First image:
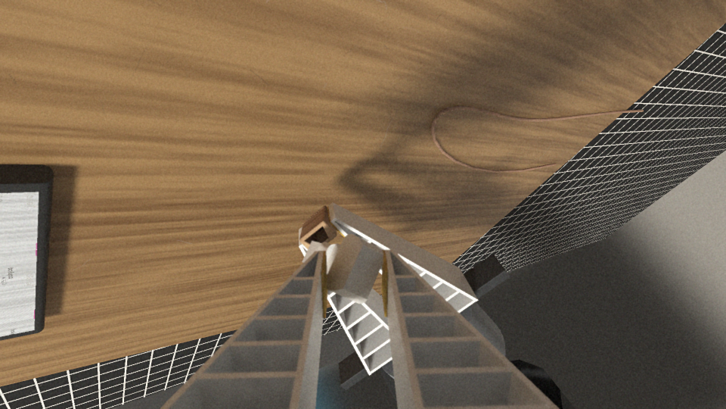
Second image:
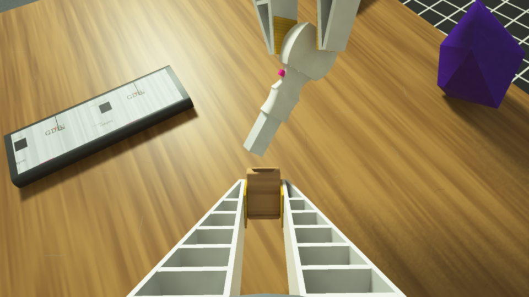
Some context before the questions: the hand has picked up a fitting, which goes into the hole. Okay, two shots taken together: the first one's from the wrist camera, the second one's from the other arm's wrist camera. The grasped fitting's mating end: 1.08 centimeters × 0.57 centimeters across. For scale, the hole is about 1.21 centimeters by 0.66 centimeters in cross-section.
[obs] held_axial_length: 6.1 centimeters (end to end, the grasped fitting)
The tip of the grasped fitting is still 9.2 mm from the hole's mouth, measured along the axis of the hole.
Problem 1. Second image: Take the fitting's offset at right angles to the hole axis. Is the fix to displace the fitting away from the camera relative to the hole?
Yes
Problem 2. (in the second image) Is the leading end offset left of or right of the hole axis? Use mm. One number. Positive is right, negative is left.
-4.3
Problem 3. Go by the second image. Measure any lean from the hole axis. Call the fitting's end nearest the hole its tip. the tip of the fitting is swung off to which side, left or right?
left
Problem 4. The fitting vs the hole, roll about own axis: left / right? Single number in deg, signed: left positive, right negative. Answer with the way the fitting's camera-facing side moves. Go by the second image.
-19
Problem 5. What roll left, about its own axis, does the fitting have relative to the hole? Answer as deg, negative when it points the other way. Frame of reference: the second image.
-19
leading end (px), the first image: (311,253)
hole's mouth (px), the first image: (317,238)
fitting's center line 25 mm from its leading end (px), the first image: (329,259)
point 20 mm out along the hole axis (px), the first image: (315,256)
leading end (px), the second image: (254,152)
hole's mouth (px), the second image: (263,169)
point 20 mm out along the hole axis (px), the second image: (262,129)
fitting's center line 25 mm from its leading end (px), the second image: (279,105)
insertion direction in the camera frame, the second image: [0.01, 0.98, 0.22]
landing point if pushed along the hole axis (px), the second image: (254,170)
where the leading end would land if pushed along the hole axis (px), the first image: (313,245)
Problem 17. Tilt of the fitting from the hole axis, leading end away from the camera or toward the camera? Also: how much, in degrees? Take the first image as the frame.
away, 23°
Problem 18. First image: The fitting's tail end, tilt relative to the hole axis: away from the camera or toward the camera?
toward
